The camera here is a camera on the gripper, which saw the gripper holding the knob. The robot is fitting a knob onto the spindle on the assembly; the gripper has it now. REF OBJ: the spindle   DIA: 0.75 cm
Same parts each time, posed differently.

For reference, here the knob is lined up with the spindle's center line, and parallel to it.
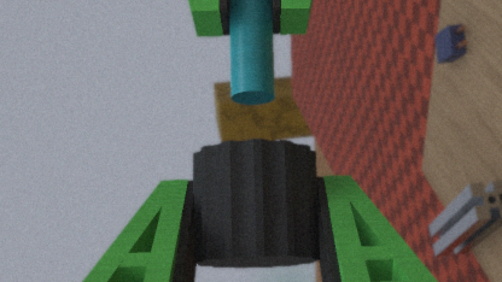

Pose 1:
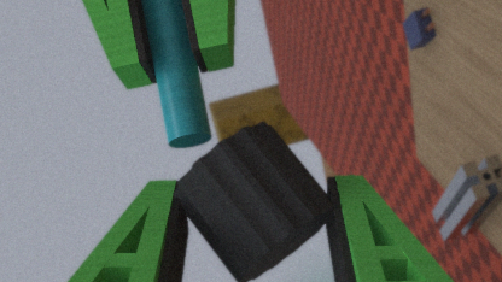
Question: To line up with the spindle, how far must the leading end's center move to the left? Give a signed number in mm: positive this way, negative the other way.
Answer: +4.7
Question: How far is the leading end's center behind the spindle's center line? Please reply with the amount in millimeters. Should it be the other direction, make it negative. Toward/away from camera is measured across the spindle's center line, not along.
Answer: -0.5
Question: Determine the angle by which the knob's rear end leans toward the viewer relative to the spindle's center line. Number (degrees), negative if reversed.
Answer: +4
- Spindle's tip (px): (190, 141)
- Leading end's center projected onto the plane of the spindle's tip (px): (217, 135)
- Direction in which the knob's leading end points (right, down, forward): [-0.61, -0.77, 0.19]
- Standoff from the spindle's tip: 4.9 mm

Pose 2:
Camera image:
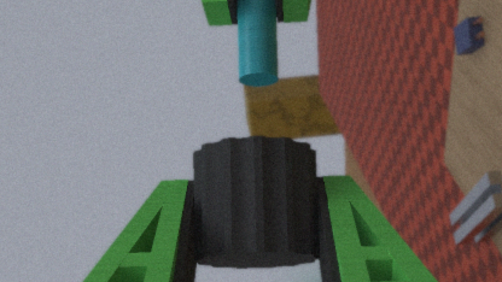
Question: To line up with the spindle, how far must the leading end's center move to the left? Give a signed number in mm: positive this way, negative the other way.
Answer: -1.0
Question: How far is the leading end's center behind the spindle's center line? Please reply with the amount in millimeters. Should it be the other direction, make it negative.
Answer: -11.9
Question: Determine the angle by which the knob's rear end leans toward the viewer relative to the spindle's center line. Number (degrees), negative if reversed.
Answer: +2
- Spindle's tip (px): (258, 80)
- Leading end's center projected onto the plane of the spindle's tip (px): (252, 56)
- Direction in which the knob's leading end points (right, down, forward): [-0.03, -0.98, 0.20]
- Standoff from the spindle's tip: 17.2 mm

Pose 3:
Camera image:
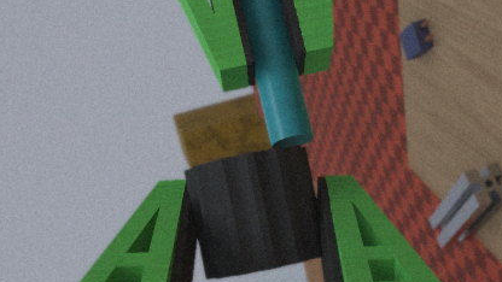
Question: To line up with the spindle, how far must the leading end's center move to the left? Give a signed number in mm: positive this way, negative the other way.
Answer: -8.5
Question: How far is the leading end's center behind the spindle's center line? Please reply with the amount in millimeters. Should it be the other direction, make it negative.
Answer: -4.3
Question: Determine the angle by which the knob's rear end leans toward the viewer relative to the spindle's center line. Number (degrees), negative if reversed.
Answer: -10
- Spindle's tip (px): (292, 142)
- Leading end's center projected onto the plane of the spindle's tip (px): (242, 146)
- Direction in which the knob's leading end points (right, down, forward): [-0.20, -0.98, 0.01]
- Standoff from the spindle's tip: 2.2 mm

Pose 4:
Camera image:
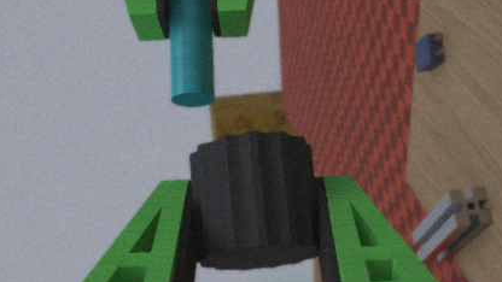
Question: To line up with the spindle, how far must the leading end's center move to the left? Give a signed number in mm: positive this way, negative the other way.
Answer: +9.4
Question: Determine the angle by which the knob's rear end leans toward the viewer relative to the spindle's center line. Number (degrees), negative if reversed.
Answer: +4
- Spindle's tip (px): (193, 100)
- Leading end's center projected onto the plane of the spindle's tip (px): (248, 97)
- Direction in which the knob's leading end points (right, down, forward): [-0.10, -0.96, 0.25]
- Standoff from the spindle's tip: 9.8 mm

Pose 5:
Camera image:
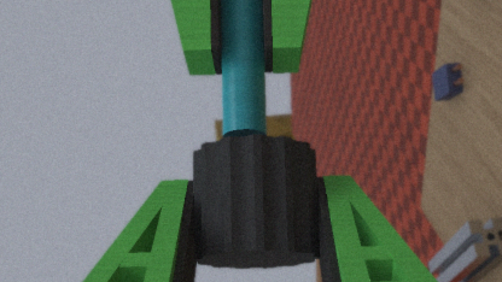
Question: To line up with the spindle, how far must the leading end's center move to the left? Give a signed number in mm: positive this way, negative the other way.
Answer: +1.6
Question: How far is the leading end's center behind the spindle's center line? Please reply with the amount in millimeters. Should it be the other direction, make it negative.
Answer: -0.1
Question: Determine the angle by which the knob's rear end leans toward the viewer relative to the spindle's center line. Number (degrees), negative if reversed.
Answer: 0
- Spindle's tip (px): (244, 136)
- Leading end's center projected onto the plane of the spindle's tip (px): (254, 135)
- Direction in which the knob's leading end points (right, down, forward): [-0.03, -0.98, 0.21]
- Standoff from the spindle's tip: 3.1 mm

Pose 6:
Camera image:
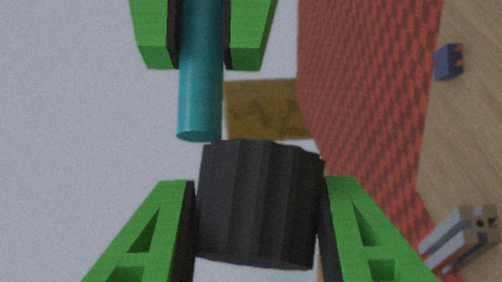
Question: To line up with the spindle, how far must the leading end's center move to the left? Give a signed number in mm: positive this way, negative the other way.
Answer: +10.9
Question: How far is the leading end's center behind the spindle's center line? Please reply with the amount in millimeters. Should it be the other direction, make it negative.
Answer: +2.3
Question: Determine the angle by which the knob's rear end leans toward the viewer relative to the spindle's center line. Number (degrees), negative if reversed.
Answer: -1
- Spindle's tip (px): (199, 137)
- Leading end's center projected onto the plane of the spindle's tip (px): (264, 142)
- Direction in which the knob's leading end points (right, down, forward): [0.12, -0.98, 0.15]
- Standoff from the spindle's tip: 2.1 mm

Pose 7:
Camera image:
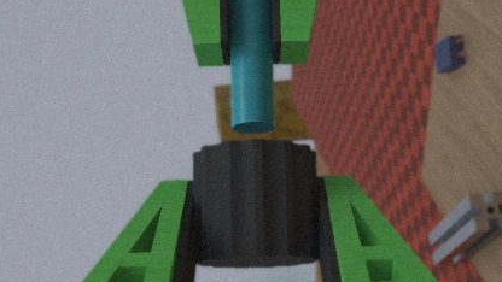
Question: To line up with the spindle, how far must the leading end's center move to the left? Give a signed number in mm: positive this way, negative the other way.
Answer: +0.1
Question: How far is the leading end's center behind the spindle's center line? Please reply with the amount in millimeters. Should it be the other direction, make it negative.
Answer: -2.9
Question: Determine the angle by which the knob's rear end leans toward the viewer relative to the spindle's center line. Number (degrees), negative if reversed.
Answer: 0
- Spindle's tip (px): (253, 128)
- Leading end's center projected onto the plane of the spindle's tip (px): (253, 123)
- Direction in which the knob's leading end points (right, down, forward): [-0.03, -0.99, 0.16]
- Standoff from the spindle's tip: 5.5 mm
